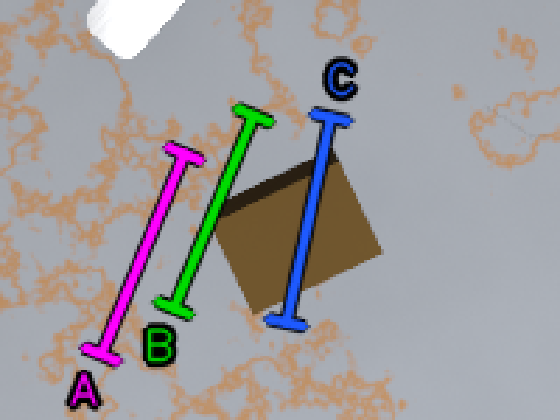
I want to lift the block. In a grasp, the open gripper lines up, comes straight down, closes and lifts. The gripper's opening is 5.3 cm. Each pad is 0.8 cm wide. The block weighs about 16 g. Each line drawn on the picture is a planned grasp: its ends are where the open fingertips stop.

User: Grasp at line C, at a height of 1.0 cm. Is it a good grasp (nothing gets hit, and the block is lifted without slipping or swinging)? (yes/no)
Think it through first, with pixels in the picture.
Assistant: Open fingertips: (286, 322) and (330, 117)
Way in: clear.
The fingers overlap it by 1.1 cm from their tips.
Width at the pads: 3.3 cm
Once gripped, the pads press on it about 5° from head-on.
Weight: about 16 g
Center of mass: (294, 228), 0.4 cm horizontally from the middle of where it's gripped
The pads can hold that.
Answer: yes
